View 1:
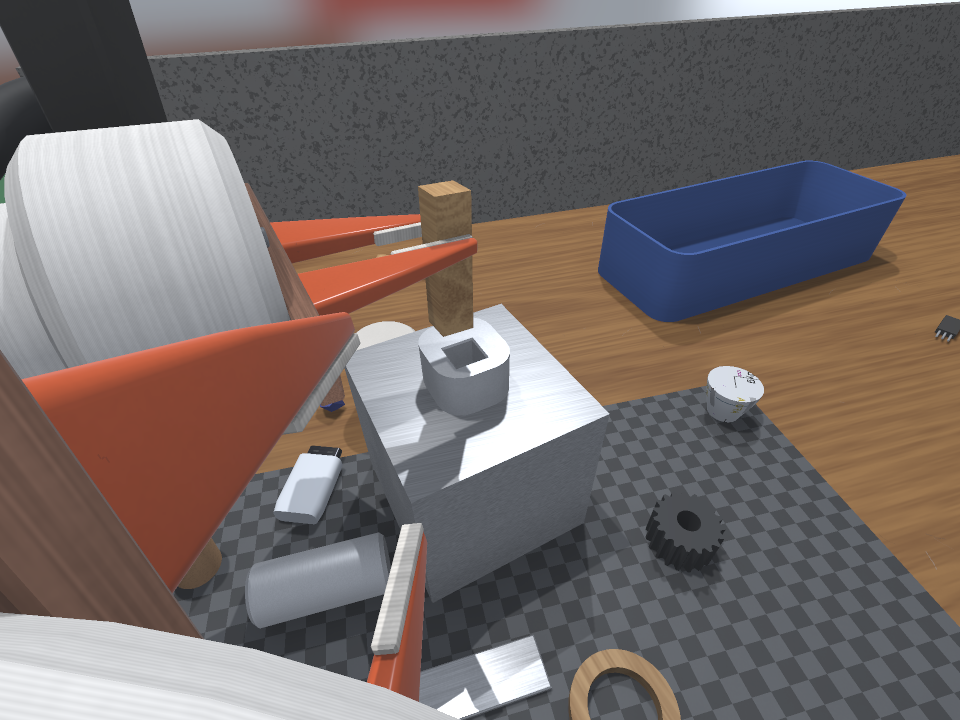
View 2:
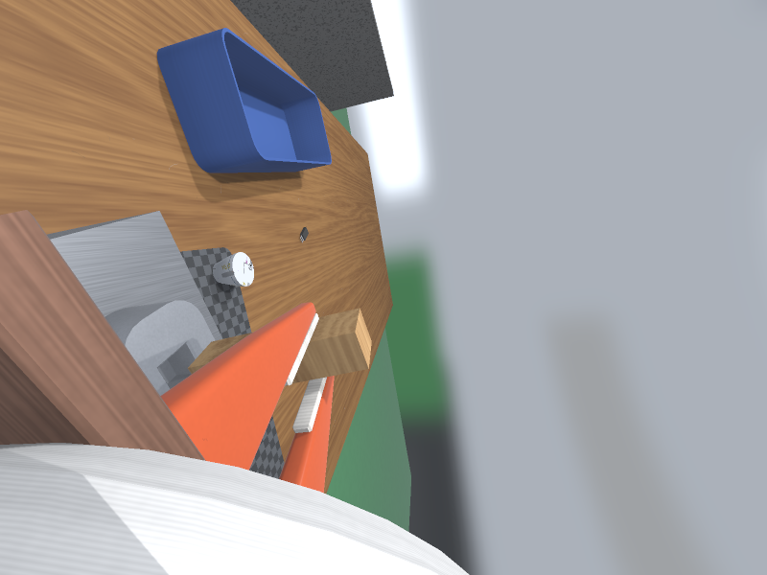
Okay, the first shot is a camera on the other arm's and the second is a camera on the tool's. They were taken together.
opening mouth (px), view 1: [464, 352]
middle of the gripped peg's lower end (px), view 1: [450, 324]
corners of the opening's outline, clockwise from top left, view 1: [443, 348], [471, 338], [486, 356], [456, 367]
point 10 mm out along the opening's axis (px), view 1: [463, 332]
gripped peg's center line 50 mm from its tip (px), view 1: [444, 189]
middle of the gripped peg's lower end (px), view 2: [210, 369]
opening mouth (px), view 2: [183, 370]
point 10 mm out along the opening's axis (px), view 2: [209, 367]
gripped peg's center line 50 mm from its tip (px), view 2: [362, 337]
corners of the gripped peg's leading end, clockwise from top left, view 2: [211, 341], [229, 371], [209, 399], [187, 368]
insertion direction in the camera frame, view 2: [-0.98, 0.13, 0.17]
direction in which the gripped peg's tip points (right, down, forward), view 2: [-0.96, 0.23, 0.15]
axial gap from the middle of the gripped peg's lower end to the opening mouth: 14.1 mm
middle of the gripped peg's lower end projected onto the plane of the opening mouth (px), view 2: [172, 373]
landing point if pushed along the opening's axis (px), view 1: [453, 352]

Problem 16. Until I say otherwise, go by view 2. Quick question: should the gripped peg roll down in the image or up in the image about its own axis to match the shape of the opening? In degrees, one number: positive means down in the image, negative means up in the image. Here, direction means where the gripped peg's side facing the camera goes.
-2

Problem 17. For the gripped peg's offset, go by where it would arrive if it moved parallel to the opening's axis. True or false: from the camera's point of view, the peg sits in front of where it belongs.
True

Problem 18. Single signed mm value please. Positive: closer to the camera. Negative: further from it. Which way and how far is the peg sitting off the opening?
4.5

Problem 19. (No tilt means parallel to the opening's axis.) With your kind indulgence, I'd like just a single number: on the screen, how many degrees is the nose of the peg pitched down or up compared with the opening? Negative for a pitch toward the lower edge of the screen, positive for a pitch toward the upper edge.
-5°
